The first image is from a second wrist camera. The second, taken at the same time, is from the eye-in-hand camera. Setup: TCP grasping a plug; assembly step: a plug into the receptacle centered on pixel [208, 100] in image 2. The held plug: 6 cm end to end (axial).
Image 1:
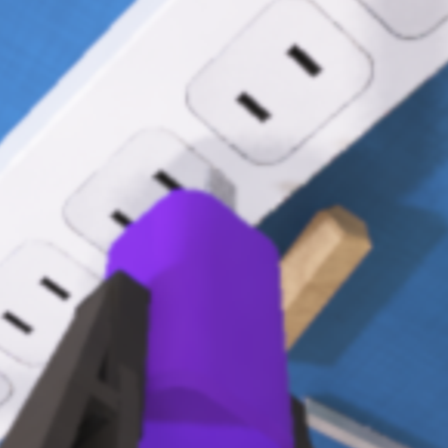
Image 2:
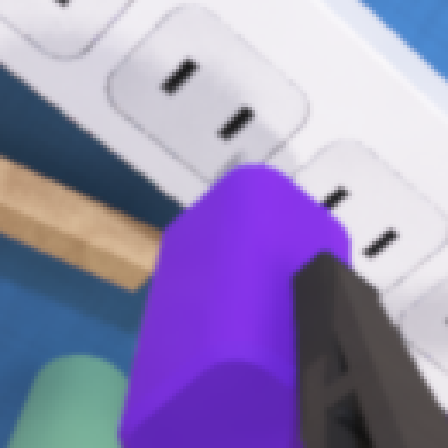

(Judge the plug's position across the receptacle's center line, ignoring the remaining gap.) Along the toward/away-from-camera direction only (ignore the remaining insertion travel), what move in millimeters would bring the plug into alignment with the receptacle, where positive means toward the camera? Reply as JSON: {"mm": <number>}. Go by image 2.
{"mm": 9}
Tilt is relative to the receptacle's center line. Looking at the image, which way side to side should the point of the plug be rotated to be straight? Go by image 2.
Left
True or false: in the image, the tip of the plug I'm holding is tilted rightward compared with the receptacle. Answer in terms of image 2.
True
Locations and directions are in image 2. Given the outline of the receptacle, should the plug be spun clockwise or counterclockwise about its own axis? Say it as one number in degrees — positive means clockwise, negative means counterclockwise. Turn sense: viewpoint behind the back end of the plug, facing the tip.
0
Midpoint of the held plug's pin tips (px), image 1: (196, 198)
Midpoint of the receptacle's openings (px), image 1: (148, 203)
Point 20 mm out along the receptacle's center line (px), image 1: (142, 263)
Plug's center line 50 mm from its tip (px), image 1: (187, 399)
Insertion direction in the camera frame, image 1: [0.02, -0.55, 0.83]
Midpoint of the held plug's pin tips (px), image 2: (260, 186)
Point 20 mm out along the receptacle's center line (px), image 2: (201, 158)
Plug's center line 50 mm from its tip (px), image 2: (242, 388)
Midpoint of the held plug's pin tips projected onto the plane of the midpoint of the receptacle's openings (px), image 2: (261, 150)
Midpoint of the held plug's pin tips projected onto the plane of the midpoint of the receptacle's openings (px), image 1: (197, 164)
